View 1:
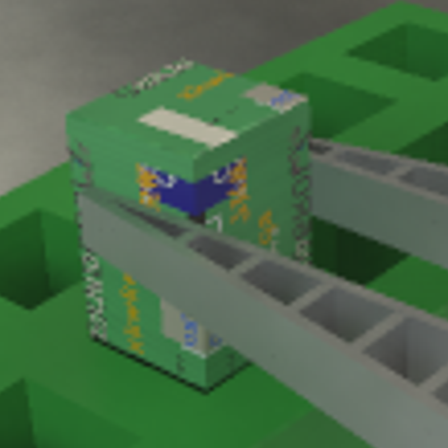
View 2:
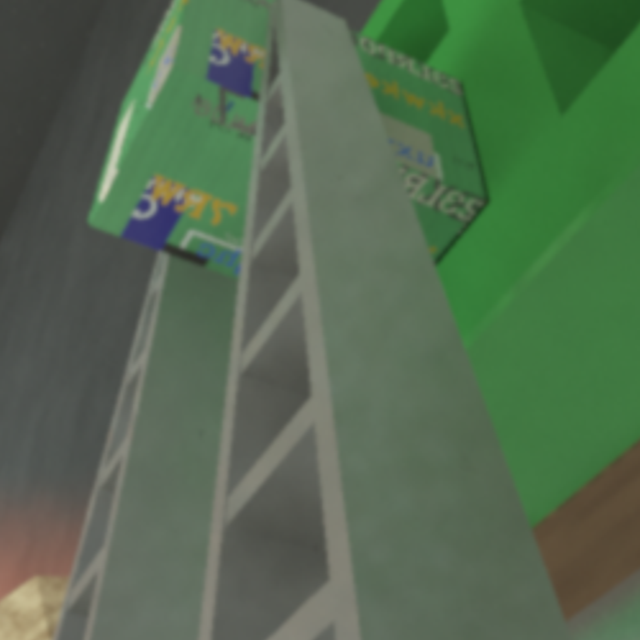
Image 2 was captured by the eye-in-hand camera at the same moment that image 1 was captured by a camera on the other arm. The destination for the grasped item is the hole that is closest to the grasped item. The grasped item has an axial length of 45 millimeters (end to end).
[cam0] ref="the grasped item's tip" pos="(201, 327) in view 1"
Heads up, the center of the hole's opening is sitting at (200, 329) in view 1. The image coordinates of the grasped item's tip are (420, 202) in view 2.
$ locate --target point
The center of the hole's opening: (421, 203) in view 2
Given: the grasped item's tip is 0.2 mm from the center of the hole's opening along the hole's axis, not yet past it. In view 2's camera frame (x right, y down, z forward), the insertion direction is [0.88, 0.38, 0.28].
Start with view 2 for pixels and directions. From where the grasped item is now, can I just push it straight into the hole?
Yes. It's lined up and straight, so push it straight in.
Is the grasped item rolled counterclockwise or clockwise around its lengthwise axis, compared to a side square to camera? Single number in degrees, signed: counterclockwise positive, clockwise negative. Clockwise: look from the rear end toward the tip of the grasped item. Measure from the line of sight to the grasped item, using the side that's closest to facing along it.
-35
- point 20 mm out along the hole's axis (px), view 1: (193, 233)
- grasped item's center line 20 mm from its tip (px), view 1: (195, 231)
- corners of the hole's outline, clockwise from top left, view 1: (86, 337), (194, 271), (313, 321), (206, 395)
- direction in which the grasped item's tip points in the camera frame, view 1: [0.05, 0.74, 0.67]
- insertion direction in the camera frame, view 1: [0.06, 0.74, 0.67]
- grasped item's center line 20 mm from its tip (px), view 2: (302, 152)
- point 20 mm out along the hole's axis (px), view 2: (302, 154)
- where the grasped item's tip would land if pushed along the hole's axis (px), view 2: (422, 202)
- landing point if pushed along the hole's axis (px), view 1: (201, 328)
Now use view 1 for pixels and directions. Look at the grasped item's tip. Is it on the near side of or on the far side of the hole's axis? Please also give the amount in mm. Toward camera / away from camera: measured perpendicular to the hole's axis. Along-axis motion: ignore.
0 mm
